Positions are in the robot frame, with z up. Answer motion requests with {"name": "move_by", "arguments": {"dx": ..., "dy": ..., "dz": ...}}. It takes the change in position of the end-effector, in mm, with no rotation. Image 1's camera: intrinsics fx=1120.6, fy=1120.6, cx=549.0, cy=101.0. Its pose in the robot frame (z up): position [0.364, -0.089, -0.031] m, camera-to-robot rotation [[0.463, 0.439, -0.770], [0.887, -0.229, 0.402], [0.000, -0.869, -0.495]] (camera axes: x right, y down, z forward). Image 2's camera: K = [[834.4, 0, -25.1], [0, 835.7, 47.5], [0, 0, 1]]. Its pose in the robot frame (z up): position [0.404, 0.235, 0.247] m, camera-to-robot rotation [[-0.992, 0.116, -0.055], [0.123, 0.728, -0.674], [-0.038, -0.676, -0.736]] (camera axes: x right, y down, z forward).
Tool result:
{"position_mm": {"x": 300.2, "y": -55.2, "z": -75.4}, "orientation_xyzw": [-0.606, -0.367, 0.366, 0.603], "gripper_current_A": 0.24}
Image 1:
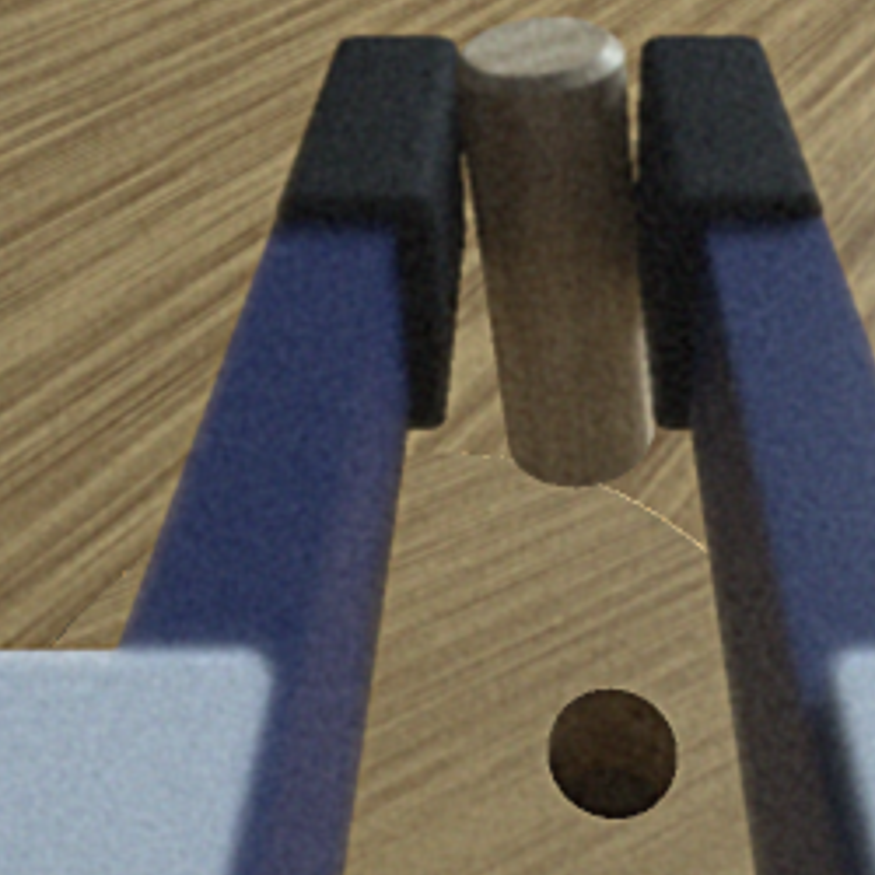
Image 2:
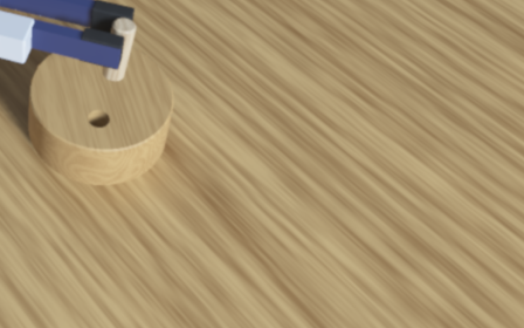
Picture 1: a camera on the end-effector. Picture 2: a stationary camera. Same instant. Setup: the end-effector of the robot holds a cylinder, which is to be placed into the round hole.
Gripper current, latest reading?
0.24 A
